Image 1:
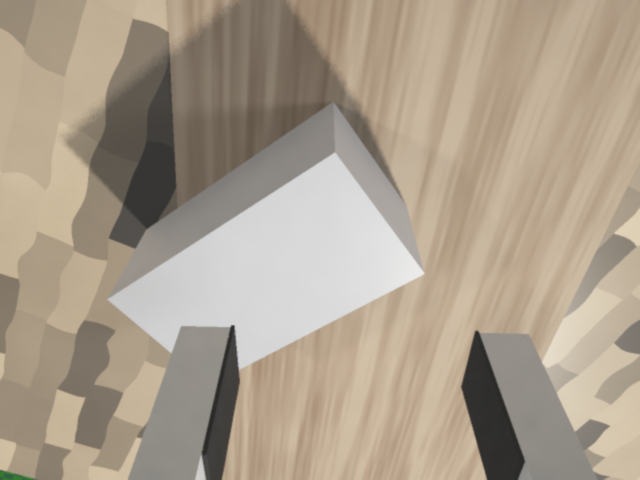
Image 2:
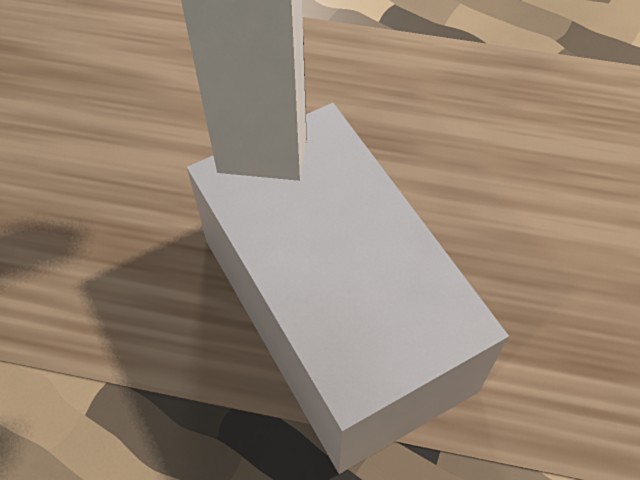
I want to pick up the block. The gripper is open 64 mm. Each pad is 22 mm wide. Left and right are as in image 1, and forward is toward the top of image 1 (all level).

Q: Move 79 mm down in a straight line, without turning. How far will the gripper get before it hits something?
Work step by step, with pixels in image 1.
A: Path of the gripper's tip: [352, 356] to [344, 213]
Height above the table: 108 mm to 29 mm
After 57 mm, a finger hits the block at [258, 266].
Answer: About 57 mm
